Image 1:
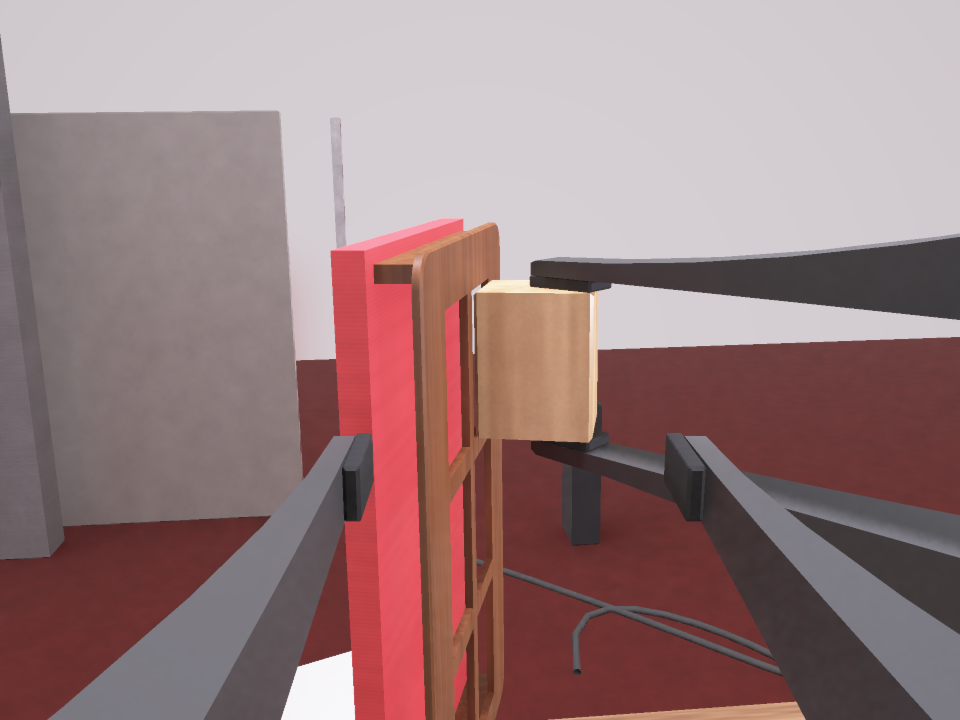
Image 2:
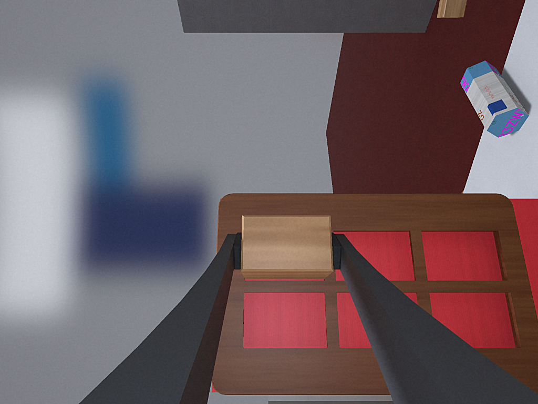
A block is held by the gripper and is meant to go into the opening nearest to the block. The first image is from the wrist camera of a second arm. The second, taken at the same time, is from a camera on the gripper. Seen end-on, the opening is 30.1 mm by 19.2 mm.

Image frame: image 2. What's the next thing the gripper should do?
It's lined up and straight, so push it straight in.
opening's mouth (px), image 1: (481, 356)
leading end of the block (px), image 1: (482, 356)
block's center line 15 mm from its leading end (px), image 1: (555, 358)
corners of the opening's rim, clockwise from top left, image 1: (471, 290), (488, 278), (490, 413), (474, 440)
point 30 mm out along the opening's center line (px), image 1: (628, 360)
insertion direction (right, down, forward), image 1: [-0.98, -0.02, 0.18]
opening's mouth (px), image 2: (284, 255)
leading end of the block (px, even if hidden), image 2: (284, 254)
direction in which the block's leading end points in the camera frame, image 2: [0.00, 0.31, 0.95]
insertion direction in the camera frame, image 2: [0.00, 0.31, 0.95]
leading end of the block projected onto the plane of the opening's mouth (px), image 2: (284, 254)
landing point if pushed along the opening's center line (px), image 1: (481, 356)
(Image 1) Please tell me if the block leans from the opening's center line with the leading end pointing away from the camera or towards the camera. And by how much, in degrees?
0 degrees
